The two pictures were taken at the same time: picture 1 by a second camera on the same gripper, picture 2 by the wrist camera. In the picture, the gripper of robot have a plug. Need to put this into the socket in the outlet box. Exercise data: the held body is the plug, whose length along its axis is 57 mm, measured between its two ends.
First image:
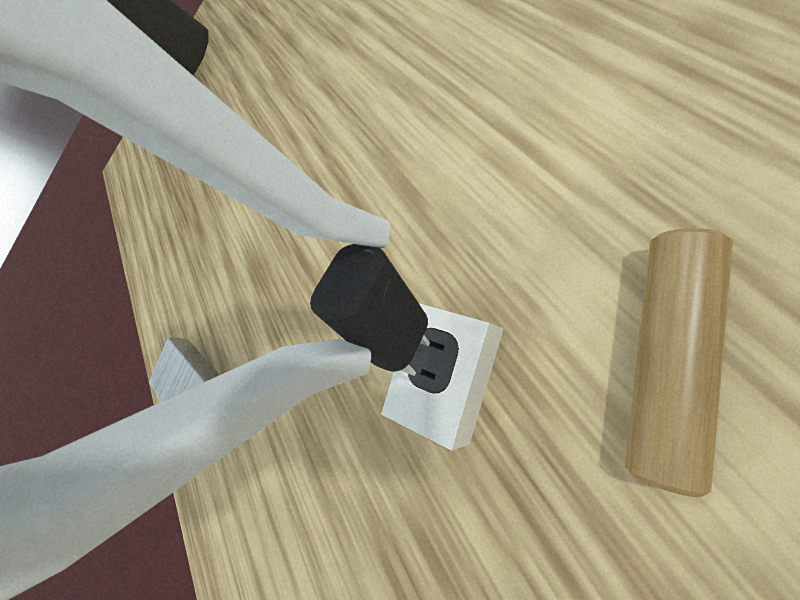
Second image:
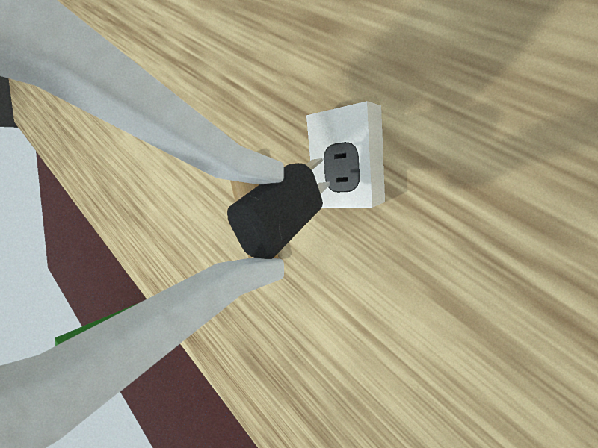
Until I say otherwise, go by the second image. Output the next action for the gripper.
Tilt the plug's tail end 21 degrees up in the image and 2 degrees towards the camera, pivoting on its tip. Shift the plug 0.7 mm up in the image and 1.7 mm towards the camera. Then slide it straight in.
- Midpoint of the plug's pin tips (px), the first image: (415, 357)
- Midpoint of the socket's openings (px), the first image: (432, 359)
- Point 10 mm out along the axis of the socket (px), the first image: (420, 358)
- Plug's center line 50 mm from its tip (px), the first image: (354, 288)
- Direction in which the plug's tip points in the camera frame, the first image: [0.38, 0.51, 0.78]
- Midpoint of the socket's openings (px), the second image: (341, 167)
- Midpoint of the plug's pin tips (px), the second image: (321, 171)
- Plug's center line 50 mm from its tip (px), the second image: (258, 226)
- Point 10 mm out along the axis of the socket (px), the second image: (331, 169)
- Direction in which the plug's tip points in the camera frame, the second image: [0.54, -0.54, 0.64]
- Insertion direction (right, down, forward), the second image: [0.59, -0.21, 0.78]
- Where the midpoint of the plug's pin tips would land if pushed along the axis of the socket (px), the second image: (338, 169)
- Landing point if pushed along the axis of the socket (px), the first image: (436, 359)
